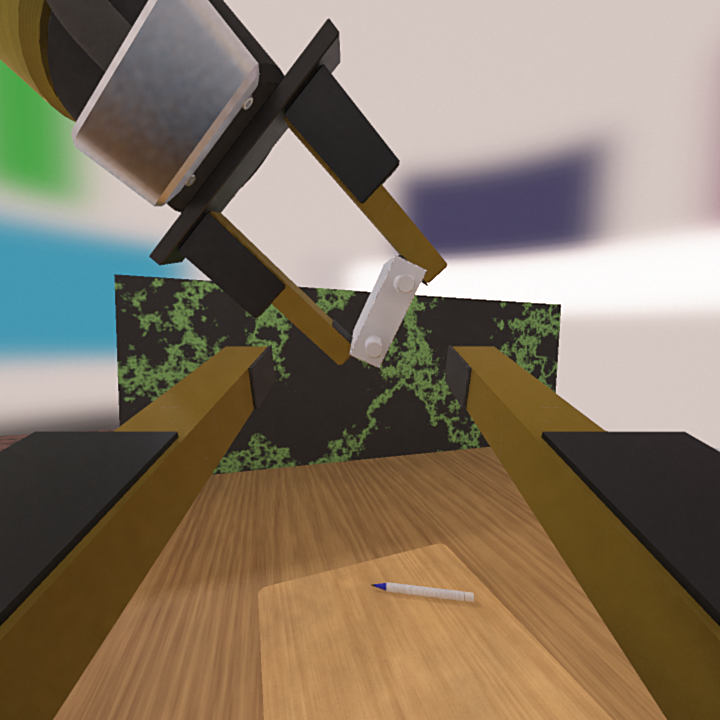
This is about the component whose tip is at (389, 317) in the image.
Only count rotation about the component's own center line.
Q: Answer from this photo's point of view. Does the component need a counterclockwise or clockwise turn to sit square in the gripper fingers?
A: Clockwise
